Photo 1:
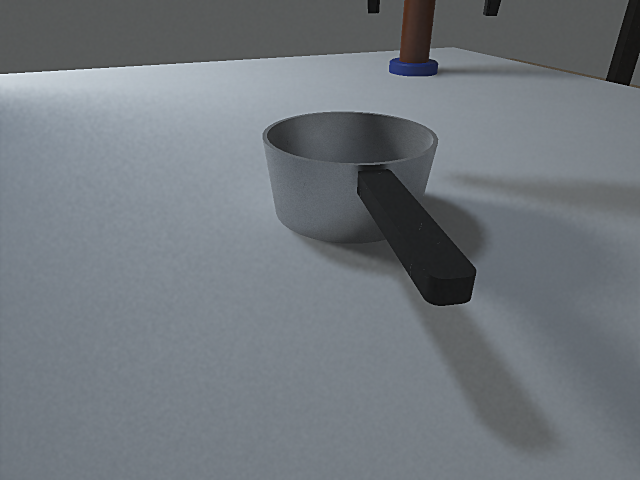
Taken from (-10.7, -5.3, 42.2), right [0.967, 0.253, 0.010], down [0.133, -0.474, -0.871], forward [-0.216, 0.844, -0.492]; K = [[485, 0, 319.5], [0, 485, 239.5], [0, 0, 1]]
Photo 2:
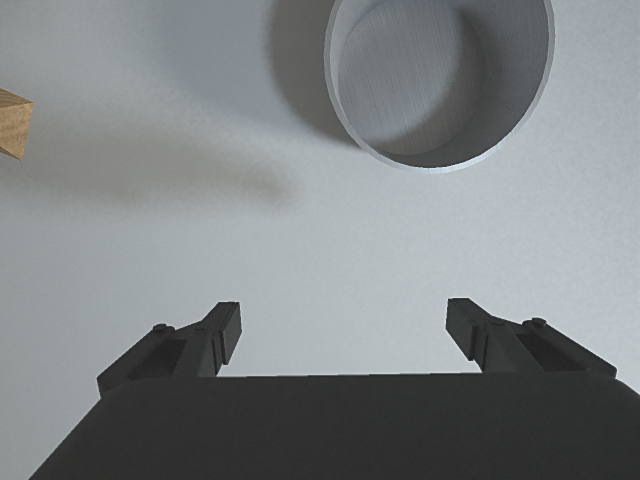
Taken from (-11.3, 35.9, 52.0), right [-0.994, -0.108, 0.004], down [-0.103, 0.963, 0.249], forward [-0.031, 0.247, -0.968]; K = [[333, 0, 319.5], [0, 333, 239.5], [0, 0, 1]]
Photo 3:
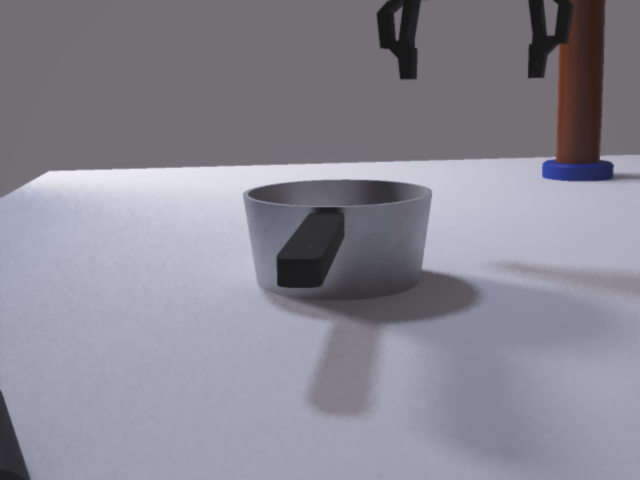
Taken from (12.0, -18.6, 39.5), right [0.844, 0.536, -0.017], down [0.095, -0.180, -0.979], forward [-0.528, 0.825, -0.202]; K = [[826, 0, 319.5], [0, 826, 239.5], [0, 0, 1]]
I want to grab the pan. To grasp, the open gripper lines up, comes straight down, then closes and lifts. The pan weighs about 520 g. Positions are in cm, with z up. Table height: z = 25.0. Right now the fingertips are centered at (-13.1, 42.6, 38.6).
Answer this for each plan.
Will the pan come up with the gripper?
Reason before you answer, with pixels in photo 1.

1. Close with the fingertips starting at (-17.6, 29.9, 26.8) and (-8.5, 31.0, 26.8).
Open fingertips: (346, 187) and (463, 194)
Their height above the table: 1.8 cm
Way in: clear.
The fingers overlap it by 4.4 cm from their tips.
Width at the pads: 0.8 cm
Once gripped, the pads press on it about 5° from head-on.
Weight: about 520 g
Center of mass: (350, 184), 5.9 cm horizontally from the middle of where it's gripped
The pads can hold that.
Answer: Yes
